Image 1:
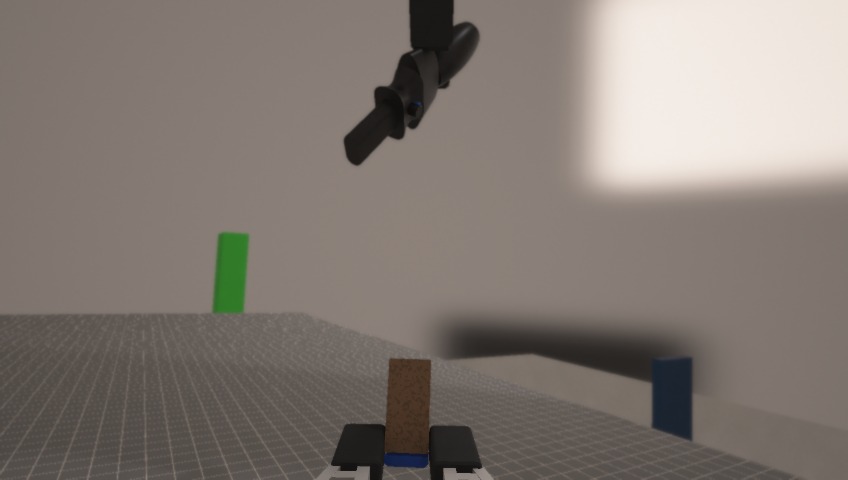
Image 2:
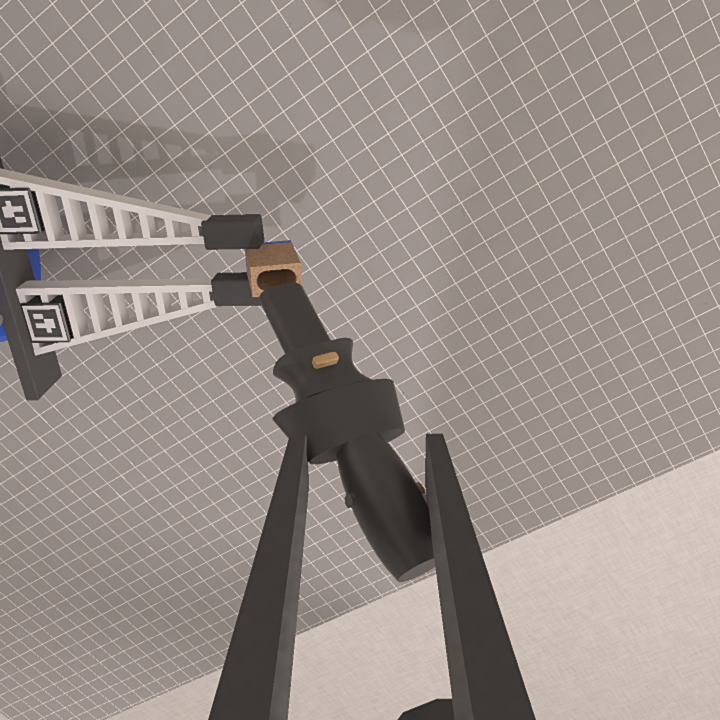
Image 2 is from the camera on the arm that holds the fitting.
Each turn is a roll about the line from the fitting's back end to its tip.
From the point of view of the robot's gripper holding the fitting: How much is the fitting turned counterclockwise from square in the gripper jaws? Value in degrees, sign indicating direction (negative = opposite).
-15

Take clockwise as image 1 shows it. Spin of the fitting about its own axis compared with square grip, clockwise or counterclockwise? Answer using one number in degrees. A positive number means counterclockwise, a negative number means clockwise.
+15
